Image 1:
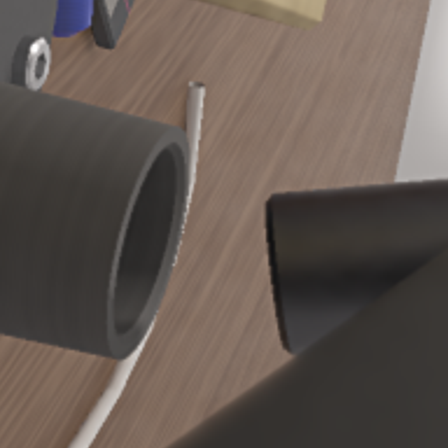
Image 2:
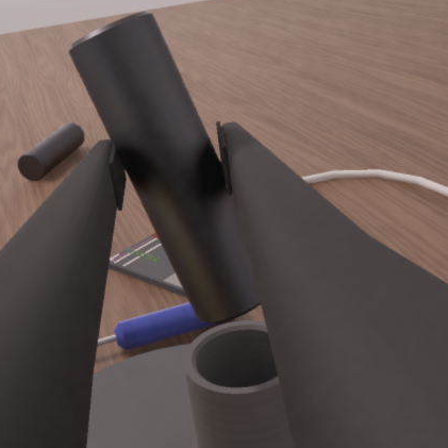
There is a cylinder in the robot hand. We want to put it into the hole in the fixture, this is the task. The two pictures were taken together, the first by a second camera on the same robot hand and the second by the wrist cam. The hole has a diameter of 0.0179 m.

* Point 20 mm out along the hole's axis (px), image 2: x=230, y=260
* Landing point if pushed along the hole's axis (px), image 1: x=151, y=246

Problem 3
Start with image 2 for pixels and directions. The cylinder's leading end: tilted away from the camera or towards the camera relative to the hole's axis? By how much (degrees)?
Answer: Towards, 11°

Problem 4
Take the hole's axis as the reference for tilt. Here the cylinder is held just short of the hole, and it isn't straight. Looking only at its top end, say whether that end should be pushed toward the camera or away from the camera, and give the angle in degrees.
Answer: Toward the camera, 11°

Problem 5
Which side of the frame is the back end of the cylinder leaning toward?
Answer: Left

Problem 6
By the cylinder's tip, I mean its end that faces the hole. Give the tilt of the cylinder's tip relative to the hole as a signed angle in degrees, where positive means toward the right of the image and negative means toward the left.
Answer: +17°
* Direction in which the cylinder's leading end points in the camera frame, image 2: [0.41, 0.89, 0.19]
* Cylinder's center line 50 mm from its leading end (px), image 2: x=116, y=44
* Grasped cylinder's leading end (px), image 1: x=275, y=275

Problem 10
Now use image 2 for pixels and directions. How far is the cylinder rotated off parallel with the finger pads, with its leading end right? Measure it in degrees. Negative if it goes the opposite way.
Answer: 17
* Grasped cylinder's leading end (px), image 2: x=237, y=302
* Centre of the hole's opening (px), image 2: x=242, y=354
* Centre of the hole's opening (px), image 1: x=151, y=243
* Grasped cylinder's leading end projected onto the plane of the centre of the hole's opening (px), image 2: x=243, y=353

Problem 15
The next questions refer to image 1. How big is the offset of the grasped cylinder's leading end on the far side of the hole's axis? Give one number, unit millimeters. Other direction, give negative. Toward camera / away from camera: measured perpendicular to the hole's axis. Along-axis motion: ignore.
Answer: 0.1
